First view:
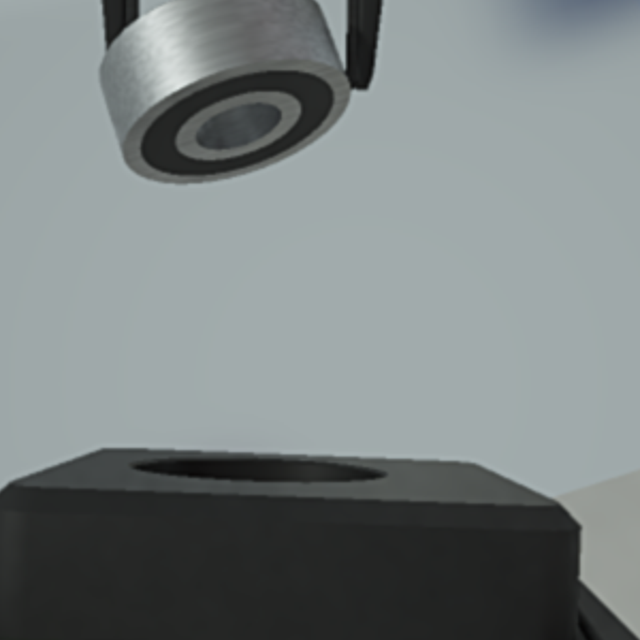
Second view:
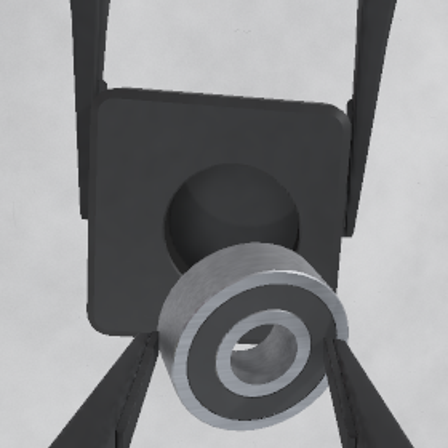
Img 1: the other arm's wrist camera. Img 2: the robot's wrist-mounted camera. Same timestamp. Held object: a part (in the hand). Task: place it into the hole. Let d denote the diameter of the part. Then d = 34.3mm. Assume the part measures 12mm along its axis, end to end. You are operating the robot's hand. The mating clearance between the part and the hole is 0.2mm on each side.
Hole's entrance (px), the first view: [259, 468]
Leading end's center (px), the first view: [239, 127]
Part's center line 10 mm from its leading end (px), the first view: [218, 66]
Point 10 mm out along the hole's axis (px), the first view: [263, 396]
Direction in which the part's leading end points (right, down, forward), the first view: [0.33, 0.93, -0.16]
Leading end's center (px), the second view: [244, 322]
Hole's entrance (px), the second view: [232, 232]
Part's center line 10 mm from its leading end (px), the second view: [261, 349]
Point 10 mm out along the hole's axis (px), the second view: [229, 240]
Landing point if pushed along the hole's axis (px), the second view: [251, 261]
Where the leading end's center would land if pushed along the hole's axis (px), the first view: [223, 462]

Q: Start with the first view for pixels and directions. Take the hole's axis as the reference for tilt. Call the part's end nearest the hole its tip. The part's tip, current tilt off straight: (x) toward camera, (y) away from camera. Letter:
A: x

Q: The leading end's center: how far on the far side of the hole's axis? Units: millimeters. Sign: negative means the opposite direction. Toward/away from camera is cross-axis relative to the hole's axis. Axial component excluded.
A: +7.6

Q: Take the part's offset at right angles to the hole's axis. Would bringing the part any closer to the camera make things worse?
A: No

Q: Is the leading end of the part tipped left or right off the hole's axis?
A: Right

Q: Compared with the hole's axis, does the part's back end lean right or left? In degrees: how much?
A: Left, 20°

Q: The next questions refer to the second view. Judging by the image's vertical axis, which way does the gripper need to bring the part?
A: Up

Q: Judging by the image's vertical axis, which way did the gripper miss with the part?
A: Down

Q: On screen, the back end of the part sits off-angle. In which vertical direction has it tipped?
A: Down

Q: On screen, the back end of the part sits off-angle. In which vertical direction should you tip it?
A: Up
